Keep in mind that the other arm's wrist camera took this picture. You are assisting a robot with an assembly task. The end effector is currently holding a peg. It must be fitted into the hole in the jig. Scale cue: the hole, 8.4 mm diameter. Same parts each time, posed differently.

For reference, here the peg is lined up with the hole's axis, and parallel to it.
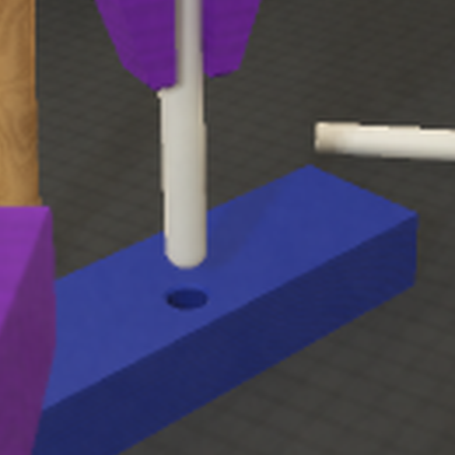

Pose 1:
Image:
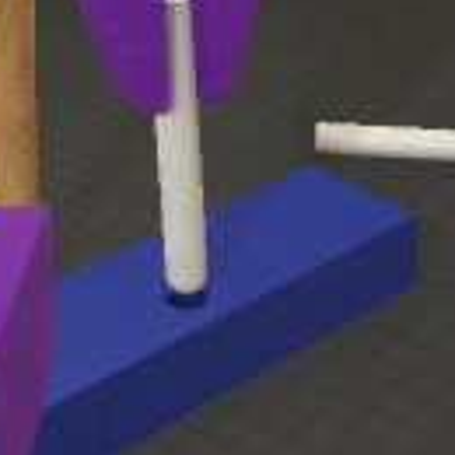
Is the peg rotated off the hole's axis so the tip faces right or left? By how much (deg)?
right, 1.7°

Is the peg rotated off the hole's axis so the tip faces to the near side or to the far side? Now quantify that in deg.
near side, 2.5°
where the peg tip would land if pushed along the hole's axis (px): (188, 296)

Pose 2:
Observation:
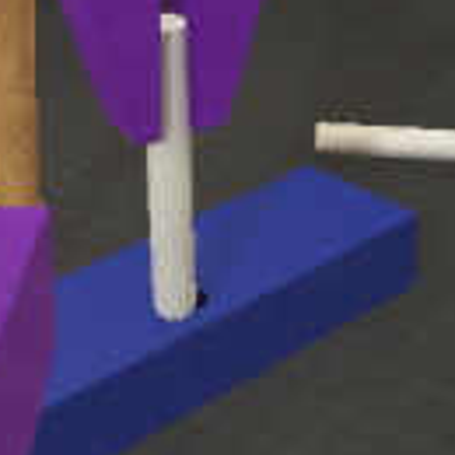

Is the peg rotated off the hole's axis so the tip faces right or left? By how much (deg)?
right, 0.2°

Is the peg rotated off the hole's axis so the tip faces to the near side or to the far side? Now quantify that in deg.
far side, 0.6°
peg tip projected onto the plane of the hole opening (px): (175, 317)

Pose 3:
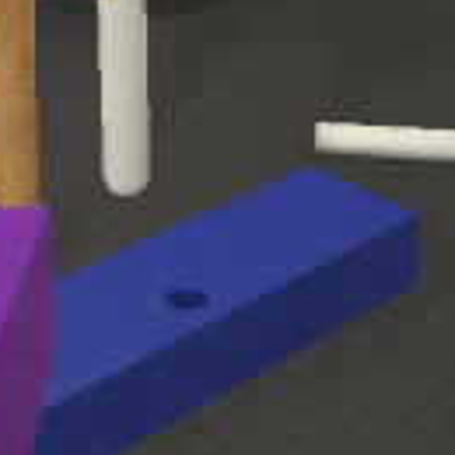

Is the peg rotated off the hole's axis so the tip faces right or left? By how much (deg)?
left, 1.2°

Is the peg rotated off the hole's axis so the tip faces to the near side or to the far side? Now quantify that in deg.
0.0°
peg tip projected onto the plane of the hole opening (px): (134, 341)

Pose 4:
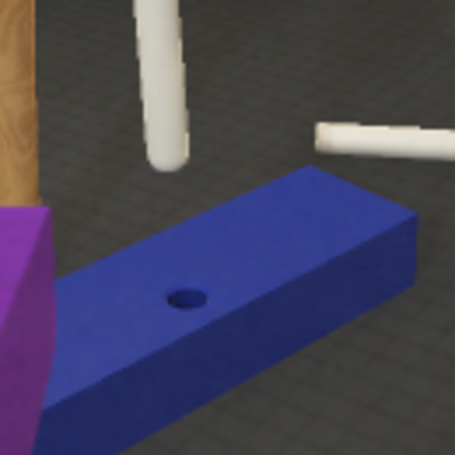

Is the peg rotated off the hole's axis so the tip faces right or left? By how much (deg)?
right, 2.5°

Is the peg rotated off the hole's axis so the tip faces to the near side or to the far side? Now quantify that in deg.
near side, 8.1°
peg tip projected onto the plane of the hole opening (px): (174, 297)

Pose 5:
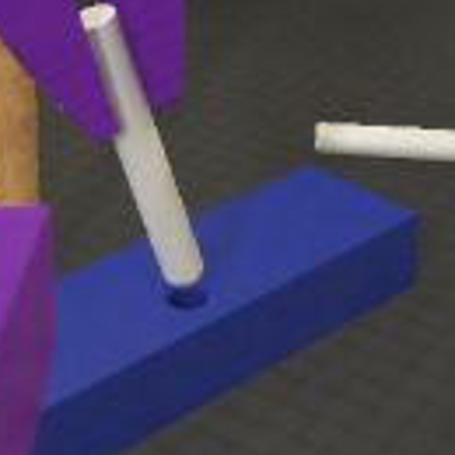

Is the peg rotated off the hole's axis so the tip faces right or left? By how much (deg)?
right, 14.2°

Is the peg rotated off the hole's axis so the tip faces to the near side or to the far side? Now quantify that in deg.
far side, 7.9°
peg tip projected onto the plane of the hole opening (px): (188, 300)
